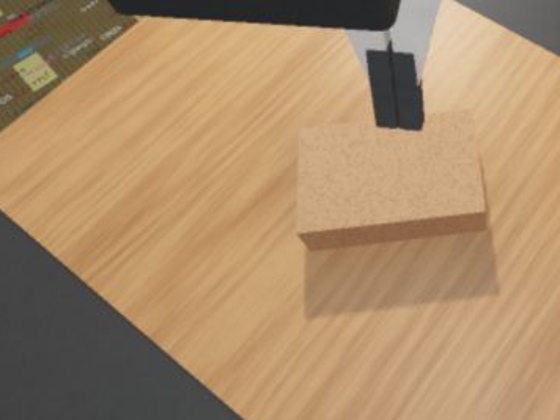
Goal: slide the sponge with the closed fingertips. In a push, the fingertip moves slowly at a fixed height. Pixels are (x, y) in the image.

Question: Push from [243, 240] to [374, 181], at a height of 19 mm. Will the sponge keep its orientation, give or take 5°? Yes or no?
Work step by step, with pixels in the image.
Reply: In the image, it goes mostly right.
The center of mass is at [393, 179]. Projected to the push's height, it's at [391, 175].
The push's line passes through the center of mass.
Pushing right, through the center of mass, slides it with almost no turn.
Answer: Yes
